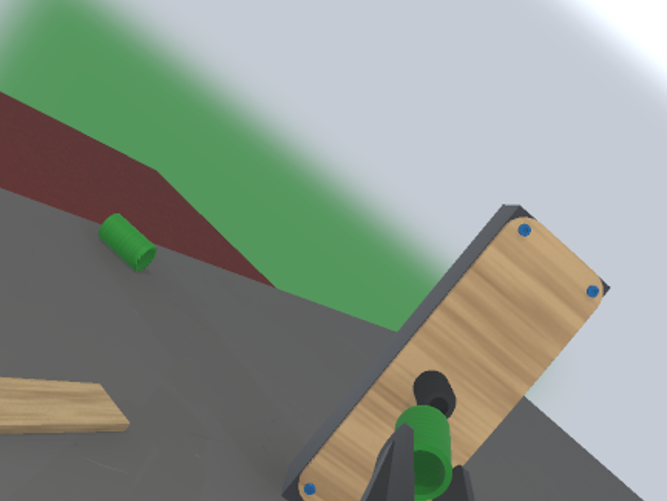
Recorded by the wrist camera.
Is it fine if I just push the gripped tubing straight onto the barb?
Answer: No. Swing the gripped tubing's back end 7° right, pivoting on its leading end. Move the gripped tubing 6.9 mm right and 2.6 mm toward the camera. Then push it straight on.
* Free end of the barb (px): (438, 407)
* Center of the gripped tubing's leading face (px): (422, 430)
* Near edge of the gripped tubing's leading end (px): (414, 405)
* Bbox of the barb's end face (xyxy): [422, 392, 454, 422]
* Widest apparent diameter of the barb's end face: 32 px
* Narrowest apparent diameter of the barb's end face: 30 px
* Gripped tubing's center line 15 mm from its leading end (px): (421, 451)
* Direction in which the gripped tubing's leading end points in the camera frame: [0.00, -0.26, 0.97]
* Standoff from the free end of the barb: 8.3 mm
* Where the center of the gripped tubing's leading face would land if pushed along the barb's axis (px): (419, 421)
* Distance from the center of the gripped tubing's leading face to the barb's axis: 7.3 mm
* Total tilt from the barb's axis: 7°
